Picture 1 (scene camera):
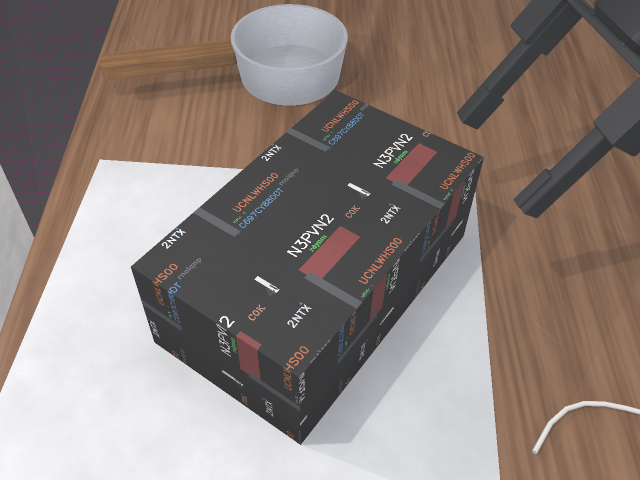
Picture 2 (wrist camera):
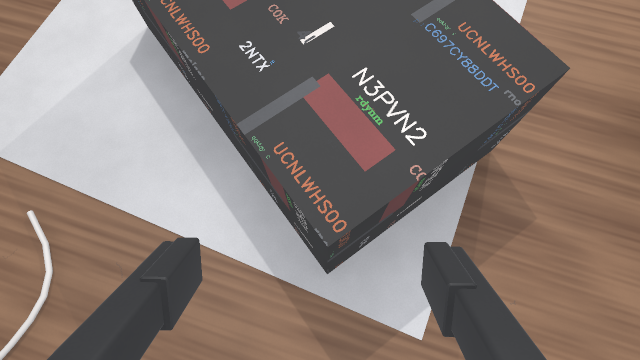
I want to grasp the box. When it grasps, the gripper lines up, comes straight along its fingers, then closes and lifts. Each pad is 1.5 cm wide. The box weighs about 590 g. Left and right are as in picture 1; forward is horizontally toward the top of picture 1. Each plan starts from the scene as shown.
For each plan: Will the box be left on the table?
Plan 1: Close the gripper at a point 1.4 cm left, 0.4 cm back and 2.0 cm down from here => Yes
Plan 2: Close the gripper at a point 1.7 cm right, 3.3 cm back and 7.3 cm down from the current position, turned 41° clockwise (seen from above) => Yes
